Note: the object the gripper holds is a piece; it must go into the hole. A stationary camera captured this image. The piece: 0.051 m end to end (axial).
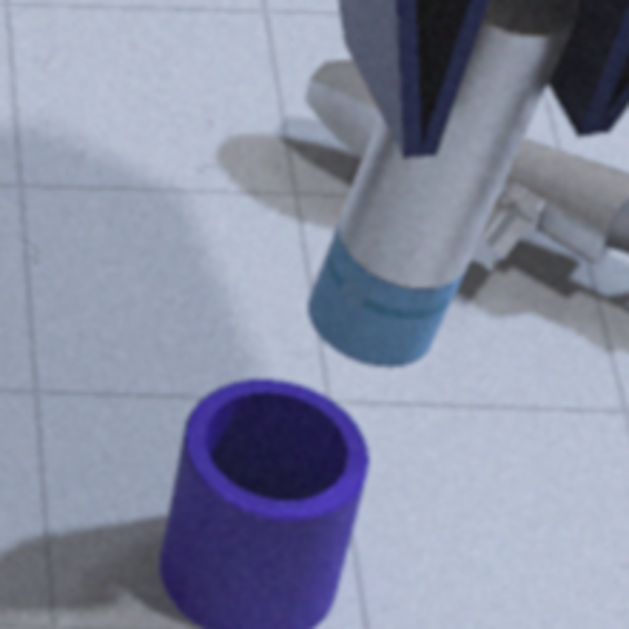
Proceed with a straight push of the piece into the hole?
No. Tilt the piece's top 6° left and 3° toward the camera, pivoting on its lower end. Move the piece 7 mm left and 4 mm away from the camera. Then push it straight in.
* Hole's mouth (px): [276, 445]
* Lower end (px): [369, 322]
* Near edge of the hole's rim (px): [263, 497]
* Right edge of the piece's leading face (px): [432, 342]
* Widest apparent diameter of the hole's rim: 146 px
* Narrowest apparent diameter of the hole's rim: 106 px
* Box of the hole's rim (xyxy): [205, 392, 348, 500]
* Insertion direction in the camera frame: [0.01, 0.73, 0.68]
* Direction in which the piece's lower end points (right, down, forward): [-0.11, 0.73, 0.67]
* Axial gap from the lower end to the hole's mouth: 28 mm
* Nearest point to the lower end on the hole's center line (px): [312, 283]
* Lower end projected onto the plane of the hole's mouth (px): [329, 484]
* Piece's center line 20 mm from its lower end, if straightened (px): [400, 196]
